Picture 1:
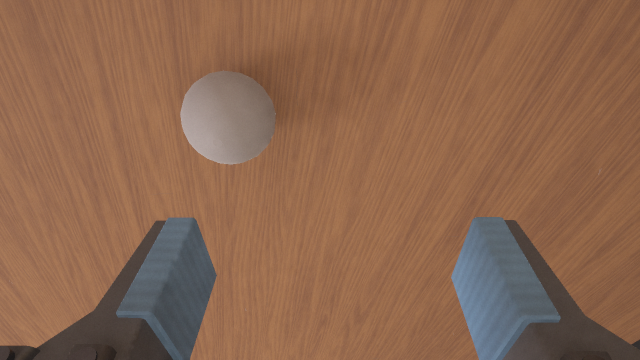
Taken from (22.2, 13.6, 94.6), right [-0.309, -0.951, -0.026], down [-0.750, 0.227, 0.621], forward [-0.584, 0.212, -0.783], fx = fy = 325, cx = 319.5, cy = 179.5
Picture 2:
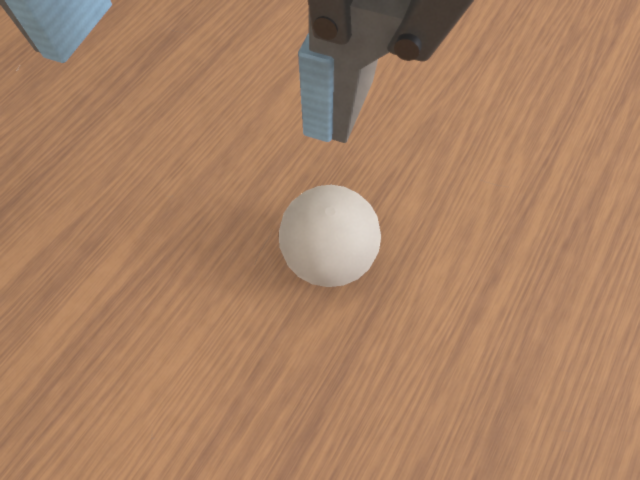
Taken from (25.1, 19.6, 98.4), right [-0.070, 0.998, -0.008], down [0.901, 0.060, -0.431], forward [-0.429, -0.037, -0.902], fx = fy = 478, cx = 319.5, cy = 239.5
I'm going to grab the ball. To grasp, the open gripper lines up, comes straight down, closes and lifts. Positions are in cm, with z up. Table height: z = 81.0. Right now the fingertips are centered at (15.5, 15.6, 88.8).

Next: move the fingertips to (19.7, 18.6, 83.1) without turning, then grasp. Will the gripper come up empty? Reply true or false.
true

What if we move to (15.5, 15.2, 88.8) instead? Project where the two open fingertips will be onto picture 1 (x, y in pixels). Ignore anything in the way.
(219, 246) and (474, 246)

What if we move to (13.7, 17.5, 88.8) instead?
(185, 294) and (401, 295)

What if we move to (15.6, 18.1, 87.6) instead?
(148, 230) and (364, 231)

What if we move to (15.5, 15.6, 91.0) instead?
(178, 326) and (492, 329)
